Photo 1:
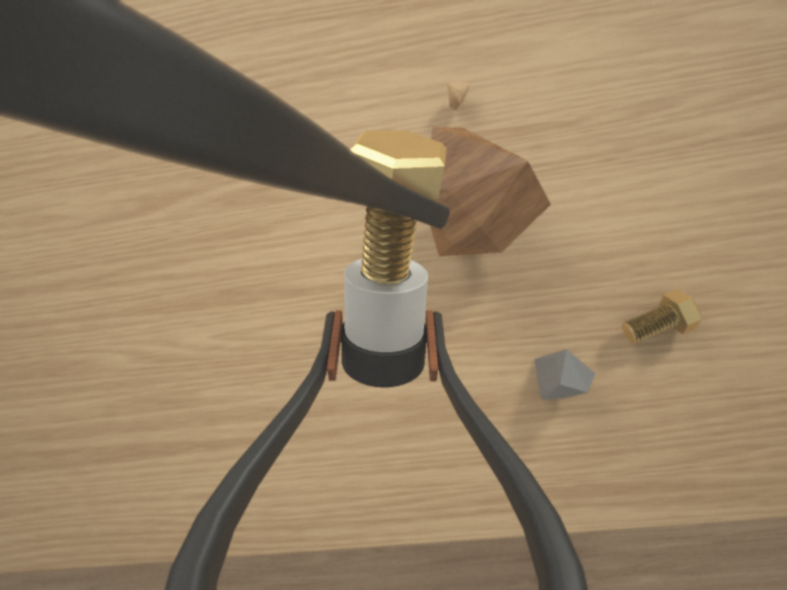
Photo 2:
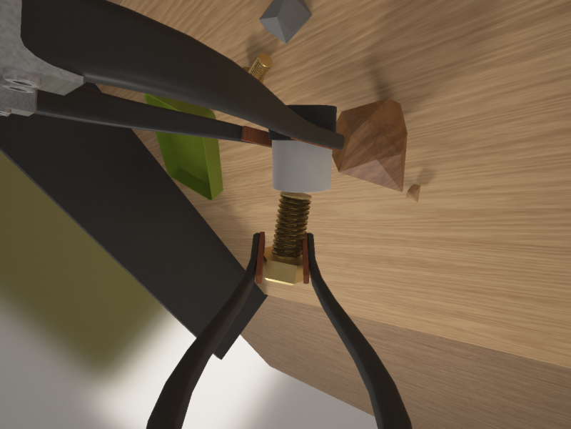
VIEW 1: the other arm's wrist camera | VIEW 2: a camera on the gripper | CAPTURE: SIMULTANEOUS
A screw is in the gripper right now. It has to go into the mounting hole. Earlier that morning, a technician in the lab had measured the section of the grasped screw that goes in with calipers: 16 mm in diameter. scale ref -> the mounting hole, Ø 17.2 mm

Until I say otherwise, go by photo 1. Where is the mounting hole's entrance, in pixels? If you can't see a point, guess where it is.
(386, 272)

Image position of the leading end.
(384, 271)

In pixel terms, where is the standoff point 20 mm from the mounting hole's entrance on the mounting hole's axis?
(388, 215)

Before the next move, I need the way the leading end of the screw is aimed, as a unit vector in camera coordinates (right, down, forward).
[-0.12, 0.79, 0.60]

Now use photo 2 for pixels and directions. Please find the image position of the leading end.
(296, 193)

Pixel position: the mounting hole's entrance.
(301, 187)

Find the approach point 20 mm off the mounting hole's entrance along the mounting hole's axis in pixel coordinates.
(301, 227)

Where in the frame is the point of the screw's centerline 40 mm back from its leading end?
(284, 271)

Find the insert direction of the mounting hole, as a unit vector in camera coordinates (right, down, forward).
[0.00, -0.97, -0.26]

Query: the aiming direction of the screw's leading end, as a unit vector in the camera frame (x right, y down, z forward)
[0.15, -0.96, -0.23]

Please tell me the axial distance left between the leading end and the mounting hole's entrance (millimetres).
2.5 mm

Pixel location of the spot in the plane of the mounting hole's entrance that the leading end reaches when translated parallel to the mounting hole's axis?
(296, 188)

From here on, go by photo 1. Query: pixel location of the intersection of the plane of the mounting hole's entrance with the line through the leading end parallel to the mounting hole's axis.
(384, 278)

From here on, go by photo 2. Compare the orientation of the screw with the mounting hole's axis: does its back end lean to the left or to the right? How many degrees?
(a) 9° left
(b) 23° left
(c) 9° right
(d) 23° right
a

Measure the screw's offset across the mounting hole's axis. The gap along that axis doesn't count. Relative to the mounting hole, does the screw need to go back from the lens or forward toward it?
Back from the lens, 3.4 mm.

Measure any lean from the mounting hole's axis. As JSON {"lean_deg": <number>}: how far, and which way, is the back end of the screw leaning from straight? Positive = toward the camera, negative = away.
{"lean_deg": 2}

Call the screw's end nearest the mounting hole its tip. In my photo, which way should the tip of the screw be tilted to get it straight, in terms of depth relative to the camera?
Toward the camera

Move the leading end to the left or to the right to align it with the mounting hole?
Right

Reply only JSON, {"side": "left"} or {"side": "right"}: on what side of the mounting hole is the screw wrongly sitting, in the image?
{"side": "left"}

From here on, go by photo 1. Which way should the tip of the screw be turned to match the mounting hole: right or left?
Right
